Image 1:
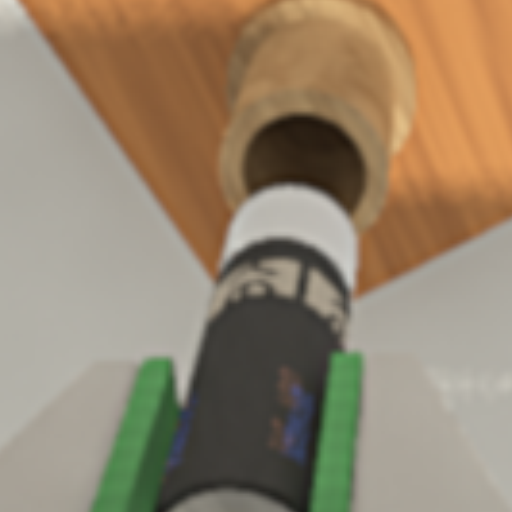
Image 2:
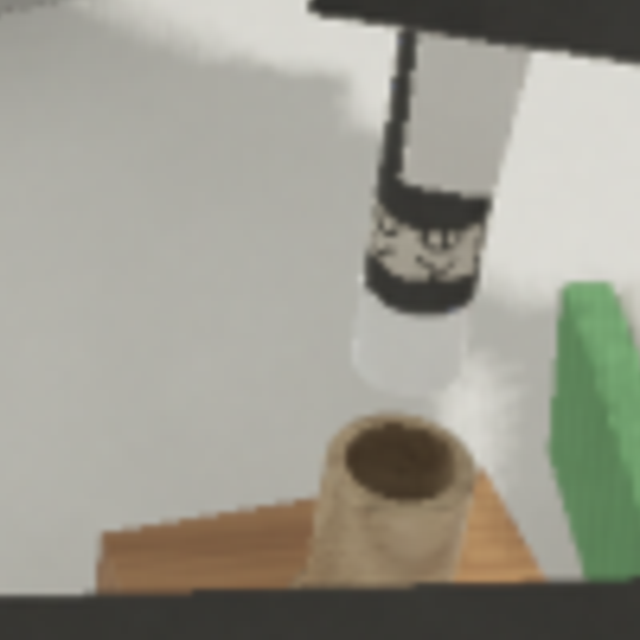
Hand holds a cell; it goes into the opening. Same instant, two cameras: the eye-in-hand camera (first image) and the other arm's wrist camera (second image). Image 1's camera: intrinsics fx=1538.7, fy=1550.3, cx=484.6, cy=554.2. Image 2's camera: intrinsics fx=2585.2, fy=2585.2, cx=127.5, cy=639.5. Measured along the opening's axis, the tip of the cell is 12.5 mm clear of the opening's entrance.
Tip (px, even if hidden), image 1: (293, 246)
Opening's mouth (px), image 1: (304, 174)
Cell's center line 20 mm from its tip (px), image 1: (271, 362)
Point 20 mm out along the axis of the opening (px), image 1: (284, 269)
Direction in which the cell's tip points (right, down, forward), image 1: [-0.02, -0.58, 0.81]
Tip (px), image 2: (406, 362)
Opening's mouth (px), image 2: (401, 462)
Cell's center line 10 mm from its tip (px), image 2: (420, 279)
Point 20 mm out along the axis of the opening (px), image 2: (431, 303)
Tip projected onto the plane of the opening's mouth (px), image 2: (388, 459)
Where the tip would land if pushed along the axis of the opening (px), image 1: (305, 188)
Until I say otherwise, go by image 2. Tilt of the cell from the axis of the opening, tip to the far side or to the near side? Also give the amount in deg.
0 degrees
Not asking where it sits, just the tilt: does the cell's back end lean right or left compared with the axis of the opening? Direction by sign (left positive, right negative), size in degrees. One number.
1
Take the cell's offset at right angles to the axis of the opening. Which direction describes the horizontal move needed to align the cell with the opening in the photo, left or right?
Right
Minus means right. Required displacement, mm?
-1.3 mm
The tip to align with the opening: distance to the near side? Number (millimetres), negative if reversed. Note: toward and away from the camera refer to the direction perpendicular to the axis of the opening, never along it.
0.0
